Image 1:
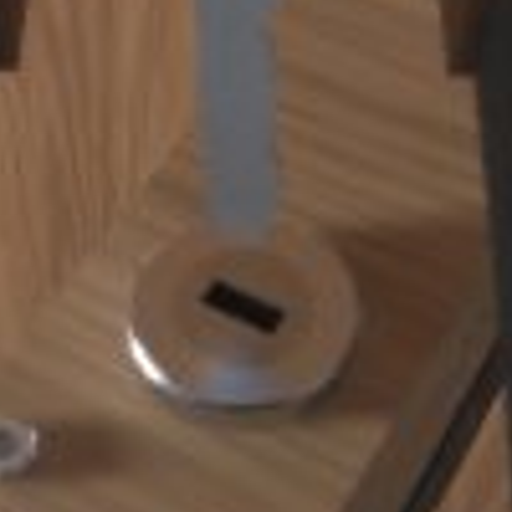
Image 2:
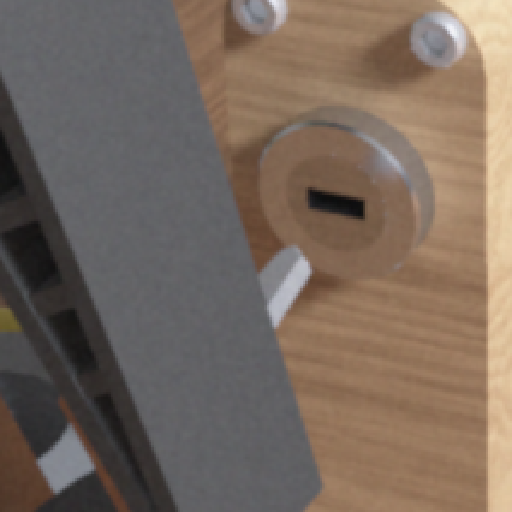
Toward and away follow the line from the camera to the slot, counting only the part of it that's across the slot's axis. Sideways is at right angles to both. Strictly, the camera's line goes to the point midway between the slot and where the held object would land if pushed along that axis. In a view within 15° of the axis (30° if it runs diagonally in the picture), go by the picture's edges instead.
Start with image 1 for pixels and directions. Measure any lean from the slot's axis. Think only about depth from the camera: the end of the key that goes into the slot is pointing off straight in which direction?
Toward the camera
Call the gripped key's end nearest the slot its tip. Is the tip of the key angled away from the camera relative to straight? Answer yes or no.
no
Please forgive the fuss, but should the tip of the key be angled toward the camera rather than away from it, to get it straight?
No
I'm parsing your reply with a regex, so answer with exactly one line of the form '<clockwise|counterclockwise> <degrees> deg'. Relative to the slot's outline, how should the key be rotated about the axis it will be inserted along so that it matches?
clockwise 29 deg
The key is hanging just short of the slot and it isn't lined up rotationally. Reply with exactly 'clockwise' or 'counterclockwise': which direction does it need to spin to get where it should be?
clockwise
